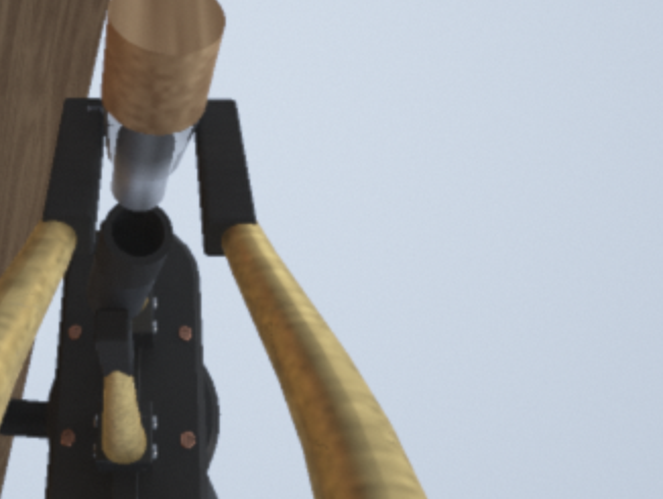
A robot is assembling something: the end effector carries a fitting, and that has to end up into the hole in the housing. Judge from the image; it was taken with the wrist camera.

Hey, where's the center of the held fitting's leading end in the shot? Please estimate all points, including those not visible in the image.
(137, 189)
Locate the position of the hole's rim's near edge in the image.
(130, 255)
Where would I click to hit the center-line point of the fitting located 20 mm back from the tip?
(148, 122)
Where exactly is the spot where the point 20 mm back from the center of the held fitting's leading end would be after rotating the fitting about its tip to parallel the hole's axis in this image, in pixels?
(155, 134)
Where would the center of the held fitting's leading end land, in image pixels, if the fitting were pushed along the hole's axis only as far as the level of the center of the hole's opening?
(130, 212)
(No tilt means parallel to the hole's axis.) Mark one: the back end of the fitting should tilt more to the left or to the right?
right
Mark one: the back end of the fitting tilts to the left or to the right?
left
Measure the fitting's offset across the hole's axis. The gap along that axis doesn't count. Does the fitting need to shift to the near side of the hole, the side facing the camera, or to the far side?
near
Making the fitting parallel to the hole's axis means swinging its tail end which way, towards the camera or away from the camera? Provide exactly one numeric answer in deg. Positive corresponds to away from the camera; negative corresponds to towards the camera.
-6
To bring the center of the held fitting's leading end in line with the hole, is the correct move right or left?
Right
